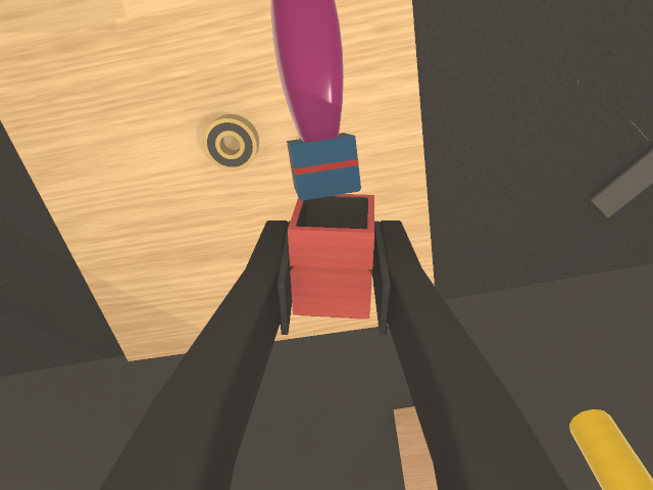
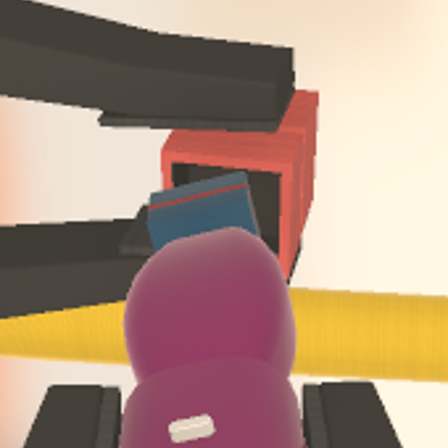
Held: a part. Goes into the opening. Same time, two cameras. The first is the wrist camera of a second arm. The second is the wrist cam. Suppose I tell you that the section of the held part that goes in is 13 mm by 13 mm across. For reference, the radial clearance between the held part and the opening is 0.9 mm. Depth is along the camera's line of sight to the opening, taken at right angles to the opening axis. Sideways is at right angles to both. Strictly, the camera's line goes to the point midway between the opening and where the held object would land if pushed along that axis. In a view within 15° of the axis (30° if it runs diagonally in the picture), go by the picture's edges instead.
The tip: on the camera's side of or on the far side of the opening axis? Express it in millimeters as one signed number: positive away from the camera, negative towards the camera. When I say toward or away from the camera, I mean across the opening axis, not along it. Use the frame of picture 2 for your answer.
-1
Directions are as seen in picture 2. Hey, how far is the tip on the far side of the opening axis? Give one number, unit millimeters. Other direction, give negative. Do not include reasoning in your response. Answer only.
-1
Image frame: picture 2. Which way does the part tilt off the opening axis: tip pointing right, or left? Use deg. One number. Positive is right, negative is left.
-9
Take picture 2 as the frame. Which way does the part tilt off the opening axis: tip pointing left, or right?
left
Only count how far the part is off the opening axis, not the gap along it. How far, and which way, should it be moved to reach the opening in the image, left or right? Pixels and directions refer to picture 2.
2 mm right
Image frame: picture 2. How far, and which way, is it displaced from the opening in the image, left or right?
2 mm left
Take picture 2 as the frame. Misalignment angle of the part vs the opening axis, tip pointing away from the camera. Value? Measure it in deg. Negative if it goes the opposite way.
13
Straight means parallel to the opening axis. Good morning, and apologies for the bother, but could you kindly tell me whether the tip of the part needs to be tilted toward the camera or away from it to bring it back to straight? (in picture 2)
Toward
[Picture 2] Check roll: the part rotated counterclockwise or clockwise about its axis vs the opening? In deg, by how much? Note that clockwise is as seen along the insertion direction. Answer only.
counterclockwise, 15 degrees
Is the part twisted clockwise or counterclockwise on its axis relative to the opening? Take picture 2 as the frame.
counterclockwise
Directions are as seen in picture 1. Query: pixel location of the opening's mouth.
(334, 210)
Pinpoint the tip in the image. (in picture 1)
(326, 190)
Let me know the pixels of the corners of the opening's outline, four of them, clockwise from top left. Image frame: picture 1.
(306, 195), (367, 197), (366, 228), (296, 225)
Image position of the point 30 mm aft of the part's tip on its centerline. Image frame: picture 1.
(305, 42)
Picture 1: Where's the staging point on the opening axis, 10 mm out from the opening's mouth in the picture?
(334, 169)
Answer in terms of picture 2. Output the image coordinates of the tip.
(209, 224)
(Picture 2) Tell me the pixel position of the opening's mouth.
(225, 216)
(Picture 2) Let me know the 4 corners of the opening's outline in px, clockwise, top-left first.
(173, 163), (279, 174), (276, 267), (176, 255)
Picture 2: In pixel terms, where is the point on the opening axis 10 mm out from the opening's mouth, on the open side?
(210, 253)
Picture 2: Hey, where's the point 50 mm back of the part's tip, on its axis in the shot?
(211, 417)
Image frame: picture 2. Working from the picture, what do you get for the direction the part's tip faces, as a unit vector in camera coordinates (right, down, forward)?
[-0.02, -0.52, 0.85]
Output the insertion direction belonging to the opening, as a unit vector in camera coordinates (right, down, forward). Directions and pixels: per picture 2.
[0.21, -0.63, 0.75]
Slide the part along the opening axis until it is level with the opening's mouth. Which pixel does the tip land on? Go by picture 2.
(217, 205)
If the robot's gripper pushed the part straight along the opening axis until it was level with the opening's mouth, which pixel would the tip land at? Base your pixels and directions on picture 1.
(326, 213)
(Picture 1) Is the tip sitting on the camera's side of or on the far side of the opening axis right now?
camera's side
